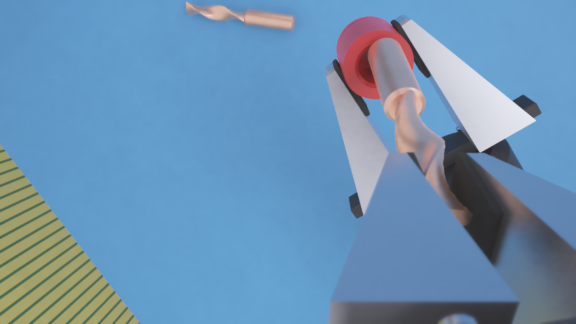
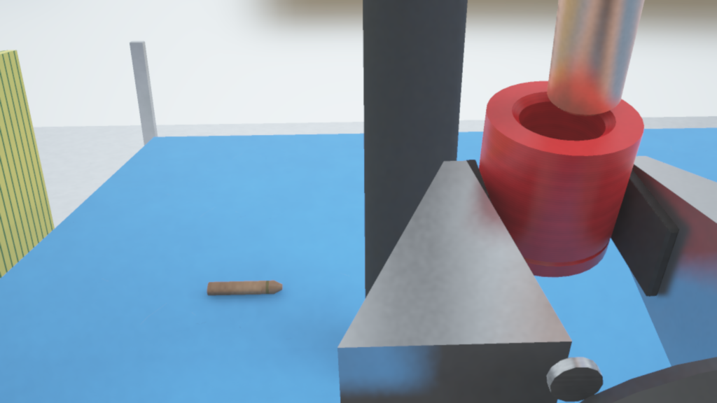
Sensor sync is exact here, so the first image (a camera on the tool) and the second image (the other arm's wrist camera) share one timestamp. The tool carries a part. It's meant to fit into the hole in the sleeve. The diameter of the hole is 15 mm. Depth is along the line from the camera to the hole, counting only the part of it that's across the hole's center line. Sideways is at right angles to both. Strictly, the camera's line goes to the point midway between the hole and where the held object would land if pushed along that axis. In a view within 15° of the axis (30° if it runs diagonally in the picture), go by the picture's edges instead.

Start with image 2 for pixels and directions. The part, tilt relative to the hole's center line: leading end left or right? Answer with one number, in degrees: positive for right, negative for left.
2
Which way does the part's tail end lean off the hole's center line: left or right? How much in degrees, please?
left, 2°
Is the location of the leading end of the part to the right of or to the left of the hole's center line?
right
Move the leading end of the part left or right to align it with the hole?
left
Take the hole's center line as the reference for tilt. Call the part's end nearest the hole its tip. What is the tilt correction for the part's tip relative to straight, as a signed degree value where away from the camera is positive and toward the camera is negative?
-10°
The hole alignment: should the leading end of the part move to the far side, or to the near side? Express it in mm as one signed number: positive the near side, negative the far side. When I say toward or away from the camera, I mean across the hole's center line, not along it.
5
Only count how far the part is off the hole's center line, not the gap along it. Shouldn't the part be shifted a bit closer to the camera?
Yes
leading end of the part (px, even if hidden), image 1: [384, 52]
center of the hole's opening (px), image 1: [378, 66]
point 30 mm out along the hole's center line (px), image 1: [394, 91]
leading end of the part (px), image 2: [582, 98]
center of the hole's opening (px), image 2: [563, 114]
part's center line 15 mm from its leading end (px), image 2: [596, 23]
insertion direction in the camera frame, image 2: [0.02, 0.80, 0.61]
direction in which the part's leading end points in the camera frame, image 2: [0.12, 0.70, 0.71]
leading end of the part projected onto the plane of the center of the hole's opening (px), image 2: [581, 104]
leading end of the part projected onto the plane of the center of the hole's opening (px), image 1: [383, 51]
